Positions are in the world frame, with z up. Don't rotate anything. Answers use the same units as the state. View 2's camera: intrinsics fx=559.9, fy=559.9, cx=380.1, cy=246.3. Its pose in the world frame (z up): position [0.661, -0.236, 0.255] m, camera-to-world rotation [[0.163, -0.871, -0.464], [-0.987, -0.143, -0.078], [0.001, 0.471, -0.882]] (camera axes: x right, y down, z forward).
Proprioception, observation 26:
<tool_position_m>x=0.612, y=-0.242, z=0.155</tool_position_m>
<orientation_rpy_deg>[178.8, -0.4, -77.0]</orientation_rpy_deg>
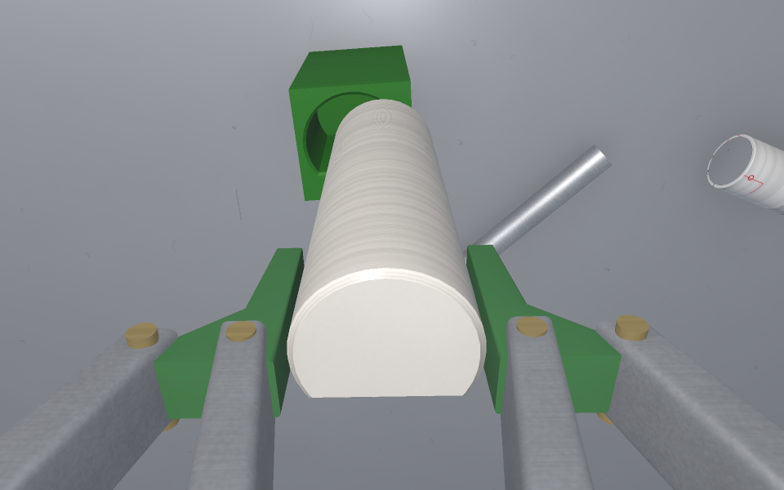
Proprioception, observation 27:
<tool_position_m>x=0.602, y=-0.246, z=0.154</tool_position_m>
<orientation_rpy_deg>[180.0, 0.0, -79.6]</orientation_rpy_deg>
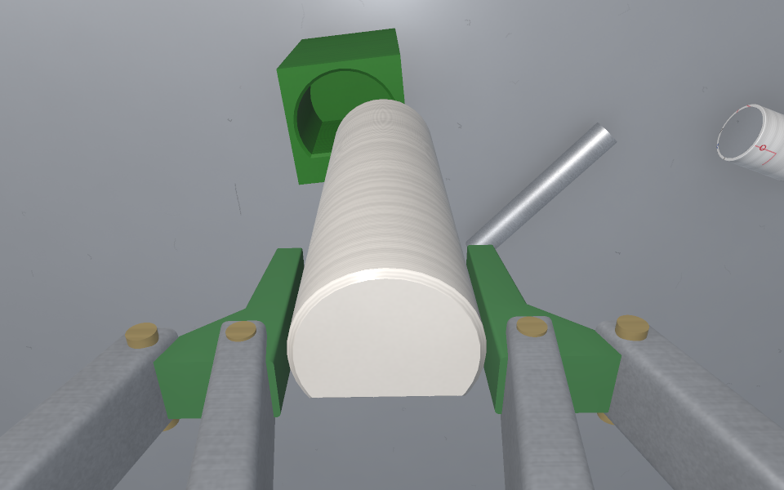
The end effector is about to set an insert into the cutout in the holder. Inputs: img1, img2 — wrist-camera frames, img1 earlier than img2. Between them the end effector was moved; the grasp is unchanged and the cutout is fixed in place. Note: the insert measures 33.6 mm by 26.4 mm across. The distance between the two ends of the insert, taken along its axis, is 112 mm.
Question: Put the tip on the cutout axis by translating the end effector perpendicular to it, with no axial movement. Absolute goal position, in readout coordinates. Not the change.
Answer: x=0.608, y=-0.233, z=0.154

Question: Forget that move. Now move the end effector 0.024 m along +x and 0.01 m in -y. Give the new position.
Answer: x=0.626, y=-0.256, z=0.154

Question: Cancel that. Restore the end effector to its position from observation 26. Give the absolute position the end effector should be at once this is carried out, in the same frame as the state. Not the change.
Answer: x=0.612, y=-0.242, z=0.155

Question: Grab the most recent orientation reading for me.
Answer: [180.0, 0.0, -79.6]
